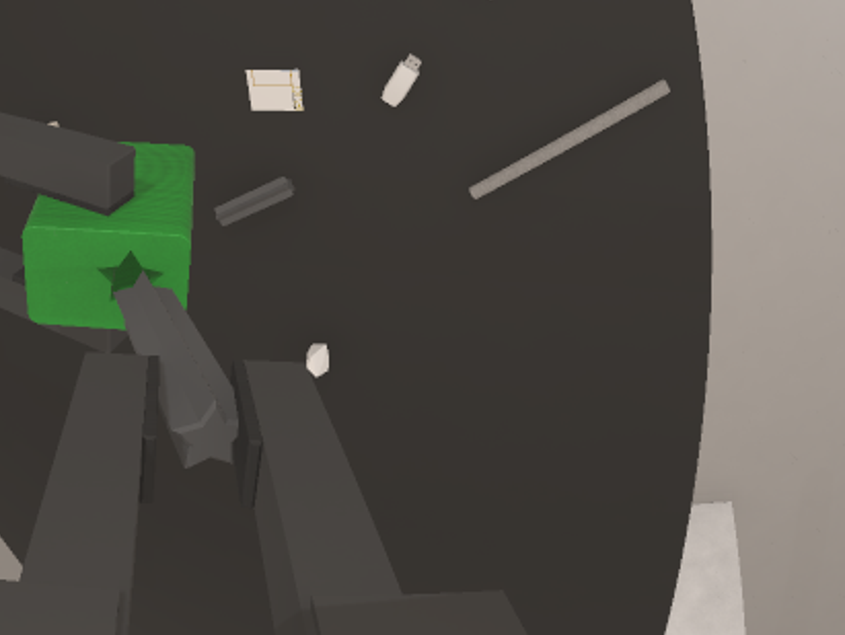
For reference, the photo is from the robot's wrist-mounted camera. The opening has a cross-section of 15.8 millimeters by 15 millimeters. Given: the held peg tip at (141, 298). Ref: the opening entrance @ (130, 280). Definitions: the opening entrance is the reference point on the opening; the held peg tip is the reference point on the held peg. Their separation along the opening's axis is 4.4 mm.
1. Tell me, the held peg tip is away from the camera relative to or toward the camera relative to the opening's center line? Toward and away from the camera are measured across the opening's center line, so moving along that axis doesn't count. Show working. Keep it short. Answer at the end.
Tip at (141, 298), opening at (130, 280)
Gap along the axis ≈ 4.4 mm
Pushed straight in, it lands at (143, 287)
Its miss has a component of 5.4 px away from the camera
Scale that way ≈ 3.51 px/mm
Offset = 5.4 / 3.51 = 1.5 mm
Answer: away

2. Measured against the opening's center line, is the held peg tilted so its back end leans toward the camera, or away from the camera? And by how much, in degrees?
toward, 15 deg

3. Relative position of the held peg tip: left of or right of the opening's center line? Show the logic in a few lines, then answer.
Tip at (141, 298), opening at (130, 280)
Gap along the axis ≈ 4.4 mm
Pushed straight in, it lands at (143, 287)
Its miss has a component of 14.1 px right
Scale that way ≈ 4.29 px/mm
Offset = 14.1 / 4.29 = 3.3 mm
Answer: right

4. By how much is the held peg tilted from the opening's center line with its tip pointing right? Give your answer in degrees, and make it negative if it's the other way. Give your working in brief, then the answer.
Tip at (141, 298)
50 mm back along its center line: (199, 412)
If it were straight, that would be at (118, 462)
The difference has a component of 69.9 px right
At about 5.73 px/mm, that's 69.9 / 5.73 = 12.2 mm
Its back end leans asin(12.2 / 50) = 14° that way, so its tip points left
Answer: -14

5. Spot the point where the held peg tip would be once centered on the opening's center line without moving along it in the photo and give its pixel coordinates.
(128, 291)
